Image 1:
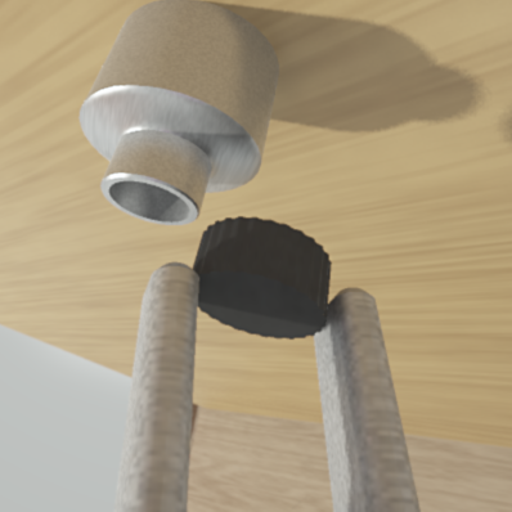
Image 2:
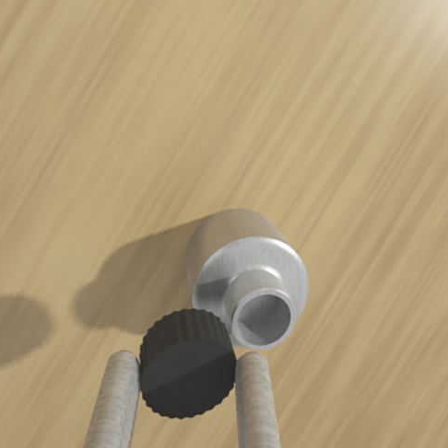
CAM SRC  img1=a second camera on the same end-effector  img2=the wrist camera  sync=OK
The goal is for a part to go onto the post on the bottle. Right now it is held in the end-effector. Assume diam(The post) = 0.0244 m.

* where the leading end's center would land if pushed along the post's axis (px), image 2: x=183, y=337
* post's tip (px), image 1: x=149, y=202
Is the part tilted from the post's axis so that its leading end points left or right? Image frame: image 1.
right
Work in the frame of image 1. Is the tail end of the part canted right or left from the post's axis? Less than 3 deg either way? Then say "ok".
ok
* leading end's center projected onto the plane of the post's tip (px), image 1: x=268, y=236
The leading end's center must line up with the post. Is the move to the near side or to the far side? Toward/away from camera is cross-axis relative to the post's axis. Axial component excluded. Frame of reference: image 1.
near side
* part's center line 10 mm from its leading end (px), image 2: x=189, y=373
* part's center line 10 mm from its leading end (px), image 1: x=256, y=297
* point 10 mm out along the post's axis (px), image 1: x=135, y=244
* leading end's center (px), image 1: x=264, y=253
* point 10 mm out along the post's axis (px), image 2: x=273, y=340
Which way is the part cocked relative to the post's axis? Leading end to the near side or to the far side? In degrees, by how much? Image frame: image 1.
6 deg to the far side
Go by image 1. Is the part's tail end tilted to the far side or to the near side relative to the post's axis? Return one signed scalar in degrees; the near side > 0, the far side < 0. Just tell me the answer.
6
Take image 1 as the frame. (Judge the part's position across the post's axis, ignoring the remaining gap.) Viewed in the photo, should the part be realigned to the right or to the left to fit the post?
Left
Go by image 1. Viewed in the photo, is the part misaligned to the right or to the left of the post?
Right
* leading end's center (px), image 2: x=185, y=346
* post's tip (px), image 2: x=264, y=320
